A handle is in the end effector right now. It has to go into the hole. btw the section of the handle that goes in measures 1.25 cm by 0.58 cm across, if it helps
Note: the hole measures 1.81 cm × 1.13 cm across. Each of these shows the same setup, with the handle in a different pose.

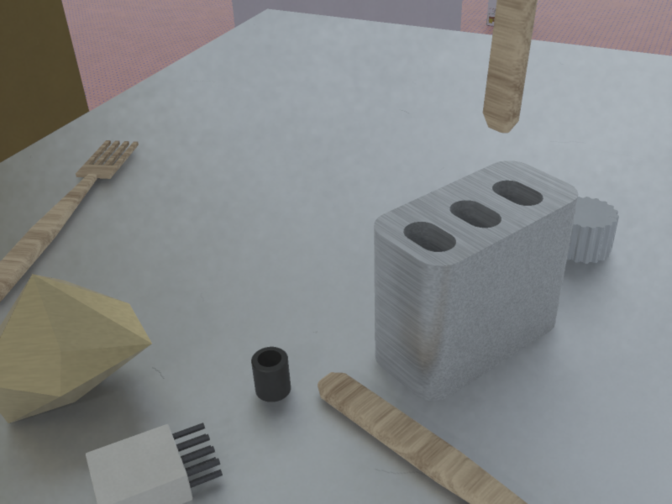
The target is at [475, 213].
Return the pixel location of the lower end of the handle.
[498, 129]
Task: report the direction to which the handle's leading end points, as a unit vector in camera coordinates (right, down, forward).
[-0.02, 0.87, 0.50]
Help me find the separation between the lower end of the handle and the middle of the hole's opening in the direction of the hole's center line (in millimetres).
27.2 mm

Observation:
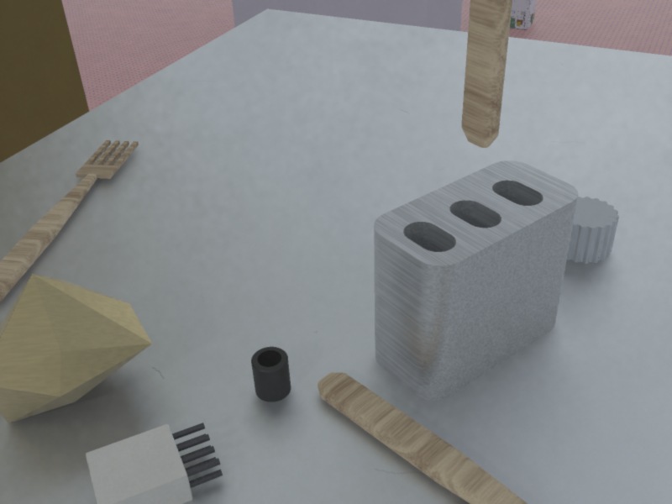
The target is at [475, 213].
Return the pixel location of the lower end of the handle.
[478, 142]
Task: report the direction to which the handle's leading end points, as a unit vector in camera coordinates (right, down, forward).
[0.03, 0.81, 0.58]
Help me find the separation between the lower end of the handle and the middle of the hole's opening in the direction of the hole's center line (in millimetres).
25.8 mm

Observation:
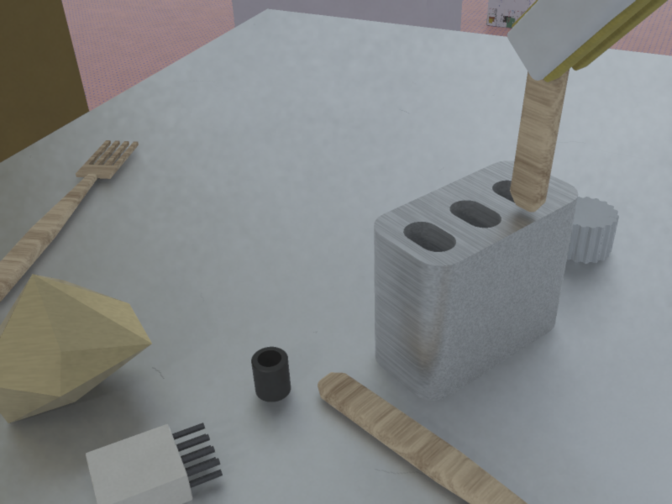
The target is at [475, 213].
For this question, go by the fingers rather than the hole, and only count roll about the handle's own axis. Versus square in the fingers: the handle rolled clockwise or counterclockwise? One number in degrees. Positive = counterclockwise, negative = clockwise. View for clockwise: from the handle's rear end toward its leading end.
0
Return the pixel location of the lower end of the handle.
[525, 206]
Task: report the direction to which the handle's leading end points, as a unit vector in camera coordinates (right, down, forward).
[0.00, 0.83, 0.56]
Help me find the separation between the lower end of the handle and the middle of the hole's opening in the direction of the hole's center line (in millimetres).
1.7 mm
